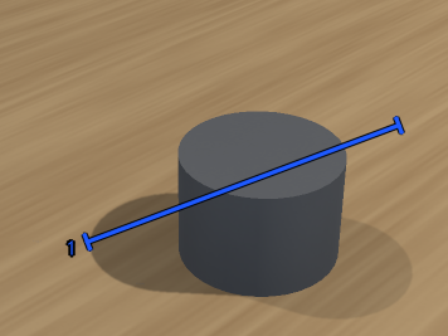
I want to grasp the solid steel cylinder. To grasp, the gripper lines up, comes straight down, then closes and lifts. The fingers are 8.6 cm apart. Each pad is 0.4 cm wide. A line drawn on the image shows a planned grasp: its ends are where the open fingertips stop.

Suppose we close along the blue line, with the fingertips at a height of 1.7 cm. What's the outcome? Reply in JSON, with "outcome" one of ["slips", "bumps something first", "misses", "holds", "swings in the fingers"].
{"outcome": "holds"}
